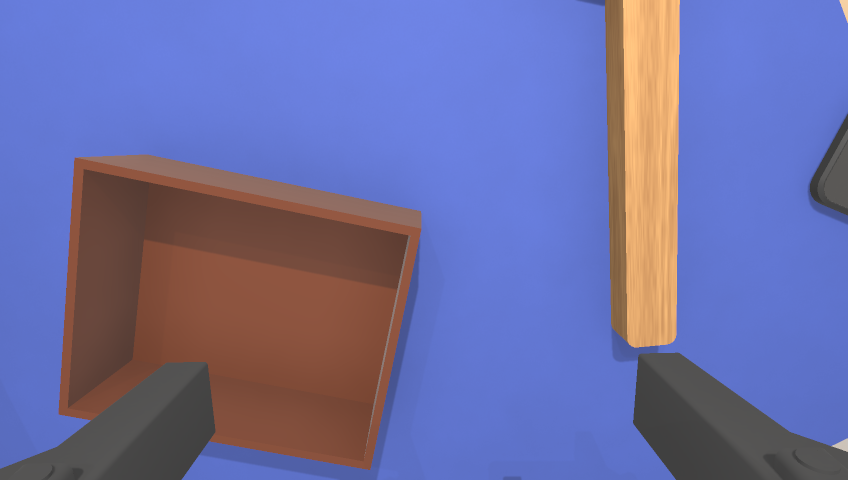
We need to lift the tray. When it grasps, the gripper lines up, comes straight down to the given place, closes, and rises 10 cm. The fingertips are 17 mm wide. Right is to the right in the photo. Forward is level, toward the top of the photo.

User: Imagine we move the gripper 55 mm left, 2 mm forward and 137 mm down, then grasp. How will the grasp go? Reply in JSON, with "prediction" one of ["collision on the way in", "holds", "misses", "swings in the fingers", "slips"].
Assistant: {"prediction": "collision on the way in"}

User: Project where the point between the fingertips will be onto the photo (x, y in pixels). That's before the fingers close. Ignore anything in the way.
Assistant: (310, 245)

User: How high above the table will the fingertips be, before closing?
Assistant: 24 mm

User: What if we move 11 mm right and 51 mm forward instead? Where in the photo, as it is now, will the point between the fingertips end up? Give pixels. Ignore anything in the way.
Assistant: (483, 149)

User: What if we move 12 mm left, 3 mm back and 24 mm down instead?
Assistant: (376, 355)

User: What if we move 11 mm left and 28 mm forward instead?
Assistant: (369, 265)

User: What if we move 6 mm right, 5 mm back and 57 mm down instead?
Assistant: (441, 318)

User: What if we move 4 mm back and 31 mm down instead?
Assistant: (423, 350)

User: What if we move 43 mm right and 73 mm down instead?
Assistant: (539, 288)

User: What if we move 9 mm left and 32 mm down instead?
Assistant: (390, 336)

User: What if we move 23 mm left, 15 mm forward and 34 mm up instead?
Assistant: (255, 425)
